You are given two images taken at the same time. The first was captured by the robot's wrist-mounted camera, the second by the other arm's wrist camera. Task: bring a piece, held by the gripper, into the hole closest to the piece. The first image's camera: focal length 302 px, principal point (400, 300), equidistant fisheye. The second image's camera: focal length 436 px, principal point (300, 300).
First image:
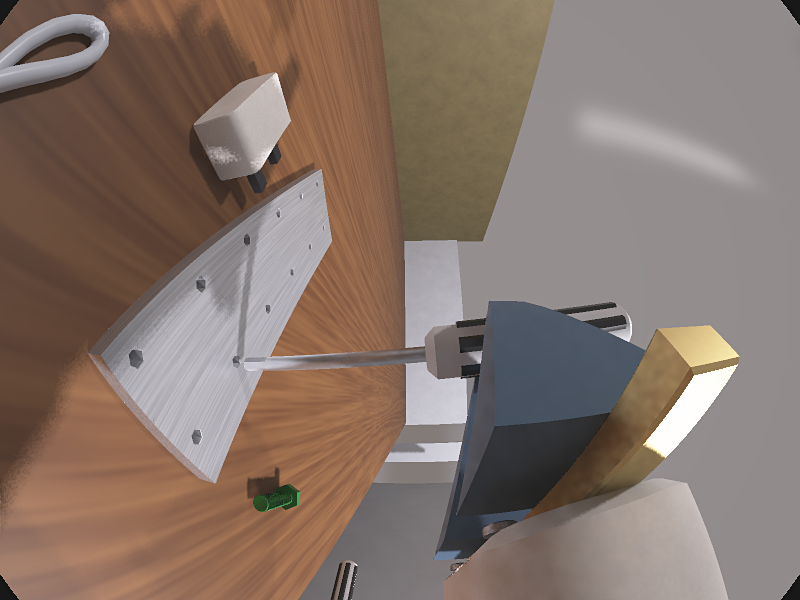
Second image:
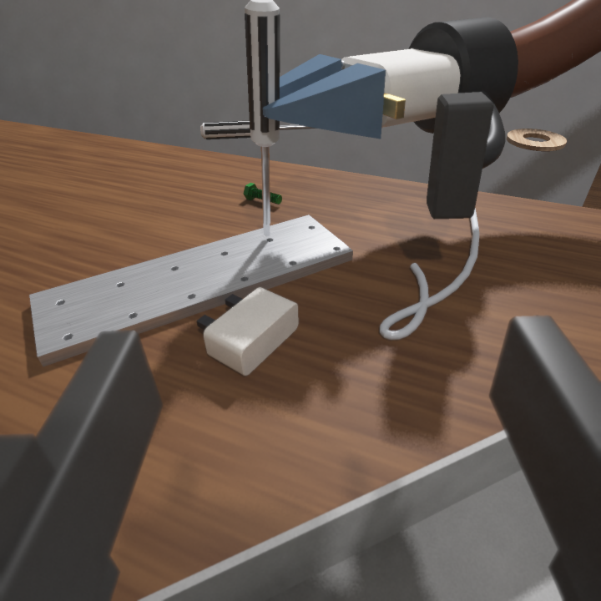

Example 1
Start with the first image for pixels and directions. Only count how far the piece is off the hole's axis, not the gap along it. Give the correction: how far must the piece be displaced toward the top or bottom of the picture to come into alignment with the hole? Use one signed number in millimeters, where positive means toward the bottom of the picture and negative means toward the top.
-0.9 mm
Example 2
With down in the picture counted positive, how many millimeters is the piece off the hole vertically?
0.9 mm
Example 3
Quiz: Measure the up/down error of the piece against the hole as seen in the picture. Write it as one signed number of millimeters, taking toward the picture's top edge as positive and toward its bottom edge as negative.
-0.9 mm
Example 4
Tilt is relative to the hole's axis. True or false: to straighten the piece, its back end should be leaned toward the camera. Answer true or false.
false
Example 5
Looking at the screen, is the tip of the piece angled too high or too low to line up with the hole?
Too low
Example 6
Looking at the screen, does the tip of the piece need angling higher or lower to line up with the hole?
Higher
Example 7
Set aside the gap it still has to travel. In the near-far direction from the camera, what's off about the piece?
It's too far from the camera.
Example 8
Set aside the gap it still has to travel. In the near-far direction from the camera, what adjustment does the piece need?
Move it nearer the camera.
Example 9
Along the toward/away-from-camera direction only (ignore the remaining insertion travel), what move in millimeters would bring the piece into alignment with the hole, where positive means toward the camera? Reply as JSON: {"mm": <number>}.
{"mm": 2.1}
